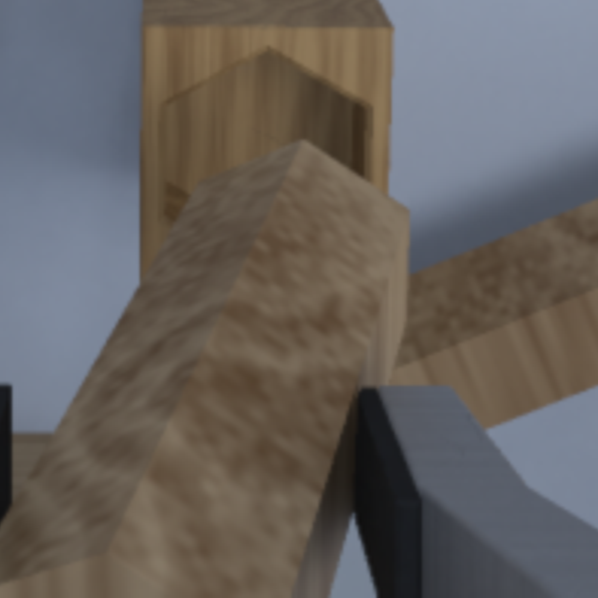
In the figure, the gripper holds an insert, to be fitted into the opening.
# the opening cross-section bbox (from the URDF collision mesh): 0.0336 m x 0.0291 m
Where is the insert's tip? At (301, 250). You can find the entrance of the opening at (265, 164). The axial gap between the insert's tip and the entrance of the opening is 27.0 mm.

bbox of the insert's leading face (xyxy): [198, 144, 409, 352]
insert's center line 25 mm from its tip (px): (255, 360)
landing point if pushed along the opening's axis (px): (286, 177)
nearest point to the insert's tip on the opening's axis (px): (277, 235)

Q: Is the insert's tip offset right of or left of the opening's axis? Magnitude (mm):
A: 3 mm right

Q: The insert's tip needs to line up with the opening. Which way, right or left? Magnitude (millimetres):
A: 3 mm left

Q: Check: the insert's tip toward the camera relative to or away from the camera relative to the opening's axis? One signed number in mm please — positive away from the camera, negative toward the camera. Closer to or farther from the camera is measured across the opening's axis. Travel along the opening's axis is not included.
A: 3

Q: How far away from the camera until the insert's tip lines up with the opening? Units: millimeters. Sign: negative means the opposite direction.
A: -3

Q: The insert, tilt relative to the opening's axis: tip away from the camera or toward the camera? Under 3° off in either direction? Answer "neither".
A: toward

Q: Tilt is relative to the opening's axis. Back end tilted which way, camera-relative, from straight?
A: Away from the camera.

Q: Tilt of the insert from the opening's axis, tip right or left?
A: right

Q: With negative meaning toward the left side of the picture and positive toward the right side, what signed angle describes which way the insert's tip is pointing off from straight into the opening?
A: +18°
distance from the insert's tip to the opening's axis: 4 mm
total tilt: 19°
